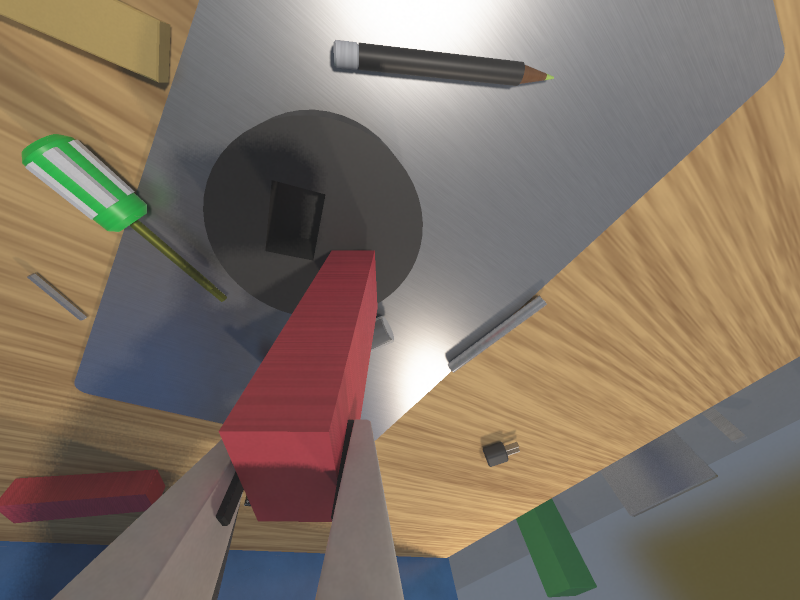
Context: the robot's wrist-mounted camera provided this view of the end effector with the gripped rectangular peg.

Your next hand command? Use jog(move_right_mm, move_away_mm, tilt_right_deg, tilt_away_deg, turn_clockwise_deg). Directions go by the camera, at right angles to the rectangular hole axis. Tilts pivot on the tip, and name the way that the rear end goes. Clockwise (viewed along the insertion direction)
jog(-32.5, -25.9, 11, 5, 18)
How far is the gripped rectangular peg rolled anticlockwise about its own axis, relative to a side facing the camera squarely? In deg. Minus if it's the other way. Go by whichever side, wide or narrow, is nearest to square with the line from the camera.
20.7
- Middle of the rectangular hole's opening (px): (294, 223)
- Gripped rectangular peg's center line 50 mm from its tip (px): (338, 333)
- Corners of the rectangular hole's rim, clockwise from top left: (271, 180), (325, 194), (313, 260), (265, 251)
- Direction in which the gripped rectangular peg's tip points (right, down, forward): [0.01, -0.48, 0.88]
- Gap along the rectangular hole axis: 5 mm
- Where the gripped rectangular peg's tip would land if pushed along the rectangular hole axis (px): (355, 275)
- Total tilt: 12.2 degrees
